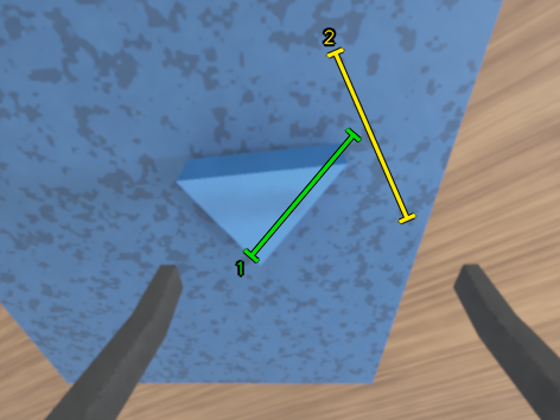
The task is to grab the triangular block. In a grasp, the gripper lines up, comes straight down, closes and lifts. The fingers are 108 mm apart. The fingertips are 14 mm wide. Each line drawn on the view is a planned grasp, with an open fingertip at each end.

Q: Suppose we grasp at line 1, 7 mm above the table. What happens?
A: It's held firmly, and lifts cleanly.
